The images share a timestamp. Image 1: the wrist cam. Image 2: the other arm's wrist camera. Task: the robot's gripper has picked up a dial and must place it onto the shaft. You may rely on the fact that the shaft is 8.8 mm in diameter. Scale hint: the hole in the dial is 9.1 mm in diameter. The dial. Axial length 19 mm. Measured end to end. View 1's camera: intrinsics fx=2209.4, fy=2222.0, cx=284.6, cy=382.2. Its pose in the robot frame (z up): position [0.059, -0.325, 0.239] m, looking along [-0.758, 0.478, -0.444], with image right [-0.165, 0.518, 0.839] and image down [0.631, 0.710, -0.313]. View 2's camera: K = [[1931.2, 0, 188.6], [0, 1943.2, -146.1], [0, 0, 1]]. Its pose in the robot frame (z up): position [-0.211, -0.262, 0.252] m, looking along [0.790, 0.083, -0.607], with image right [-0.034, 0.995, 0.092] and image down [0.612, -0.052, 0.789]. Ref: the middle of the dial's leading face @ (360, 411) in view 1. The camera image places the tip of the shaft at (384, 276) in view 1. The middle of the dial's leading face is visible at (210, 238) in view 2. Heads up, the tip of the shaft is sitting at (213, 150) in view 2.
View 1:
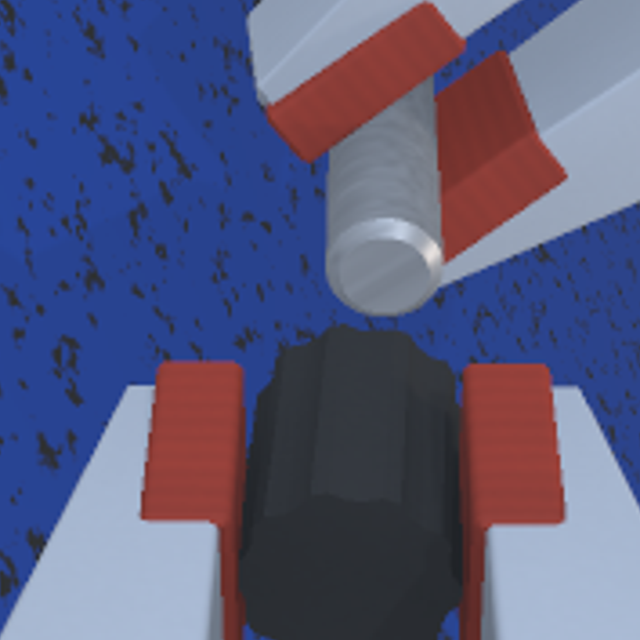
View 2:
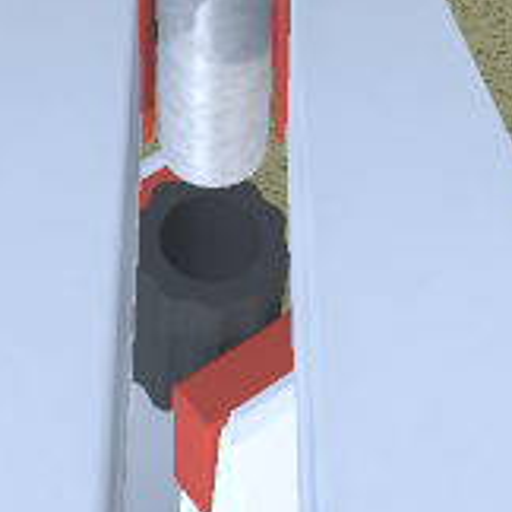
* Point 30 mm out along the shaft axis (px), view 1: (388, 542)
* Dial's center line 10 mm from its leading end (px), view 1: (353, 499)
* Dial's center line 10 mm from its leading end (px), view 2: (203, 300)
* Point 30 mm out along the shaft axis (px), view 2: (212, 350)
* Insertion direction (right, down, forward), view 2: [-0.01, -0.72, -0.70]
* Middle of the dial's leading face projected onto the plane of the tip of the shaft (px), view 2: (210, 131)
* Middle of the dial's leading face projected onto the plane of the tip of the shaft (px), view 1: (360, 287)
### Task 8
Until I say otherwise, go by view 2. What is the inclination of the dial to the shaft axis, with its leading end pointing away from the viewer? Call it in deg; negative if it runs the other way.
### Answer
-1
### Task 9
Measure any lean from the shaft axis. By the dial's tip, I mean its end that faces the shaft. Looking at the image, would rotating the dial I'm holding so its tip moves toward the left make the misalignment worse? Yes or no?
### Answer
No
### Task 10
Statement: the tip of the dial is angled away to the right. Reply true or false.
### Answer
true
